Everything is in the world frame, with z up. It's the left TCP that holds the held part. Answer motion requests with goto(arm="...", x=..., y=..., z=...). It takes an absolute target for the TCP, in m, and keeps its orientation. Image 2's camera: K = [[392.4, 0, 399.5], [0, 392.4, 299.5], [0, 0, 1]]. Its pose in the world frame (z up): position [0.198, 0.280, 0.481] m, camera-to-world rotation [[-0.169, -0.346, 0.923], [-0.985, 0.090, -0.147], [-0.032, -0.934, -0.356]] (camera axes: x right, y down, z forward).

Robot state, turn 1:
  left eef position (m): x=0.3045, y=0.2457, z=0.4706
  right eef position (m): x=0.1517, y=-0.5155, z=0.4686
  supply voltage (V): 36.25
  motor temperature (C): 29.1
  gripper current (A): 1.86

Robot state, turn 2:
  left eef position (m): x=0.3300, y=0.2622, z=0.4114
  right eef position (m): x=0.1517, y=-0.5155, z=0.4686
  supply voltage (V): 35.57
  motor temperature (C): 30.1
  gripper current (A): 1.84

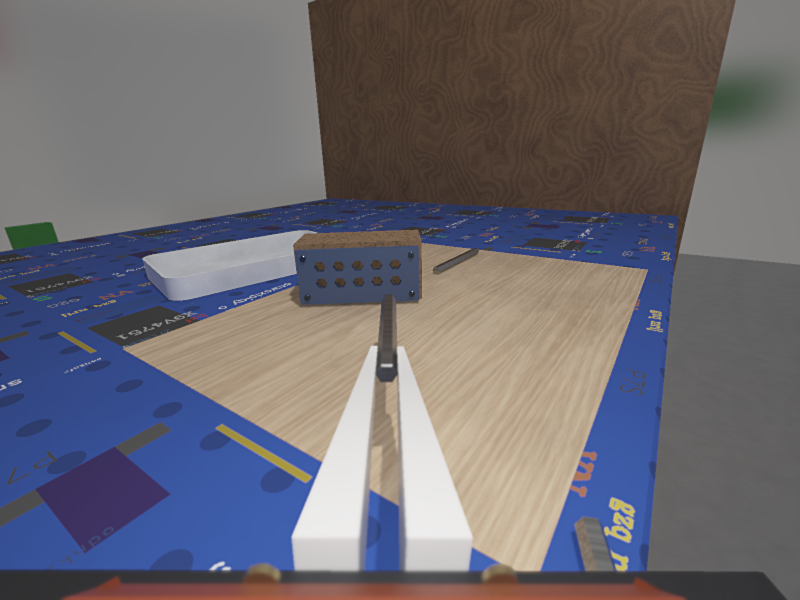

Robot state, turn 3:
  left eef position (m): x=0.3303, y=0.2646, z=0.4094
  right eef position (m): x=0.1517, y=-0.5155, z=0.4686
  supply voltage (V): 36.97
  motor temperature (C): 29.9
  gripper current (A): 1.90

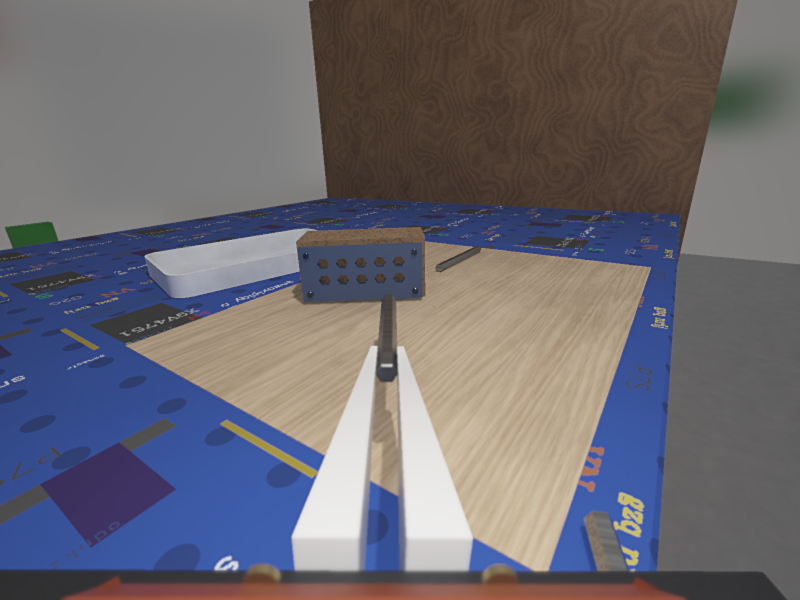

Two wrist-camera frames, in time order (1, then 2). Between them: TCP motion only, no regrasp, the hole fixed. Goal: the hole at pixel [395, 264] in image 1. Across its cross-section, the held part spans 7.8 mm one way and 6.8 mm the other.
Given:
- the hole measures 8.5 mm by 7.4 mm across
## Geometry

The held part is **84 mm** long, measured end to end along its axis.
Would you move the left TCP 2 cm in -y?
goto(arm="left", x=0.3303, y=0.2446, z=0.4094)
